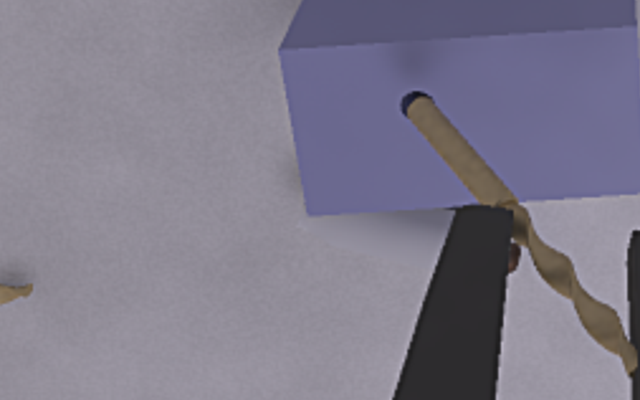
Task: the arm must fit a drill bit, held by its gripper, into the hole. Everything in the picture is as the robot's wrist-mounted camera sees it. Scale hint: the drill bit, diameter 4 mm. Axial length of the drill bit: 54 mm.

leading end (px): [418, 107]
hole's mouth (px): [417, 106]
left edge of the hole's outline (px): [400, 102]
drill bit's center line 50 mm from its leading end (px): [620, 343]
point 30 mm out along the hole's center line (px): [386, 231]
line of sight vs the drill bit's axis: 44.1 degrees
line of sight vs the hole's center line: 31.0 degrees
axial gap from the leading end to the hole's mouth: 5.2 mm
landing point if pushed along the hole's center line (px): [423, 89]
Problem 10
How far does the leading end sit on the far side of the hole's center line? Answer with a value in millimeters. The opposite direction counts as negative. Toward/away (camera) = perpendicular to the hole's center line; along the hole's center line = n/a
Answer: -3.0
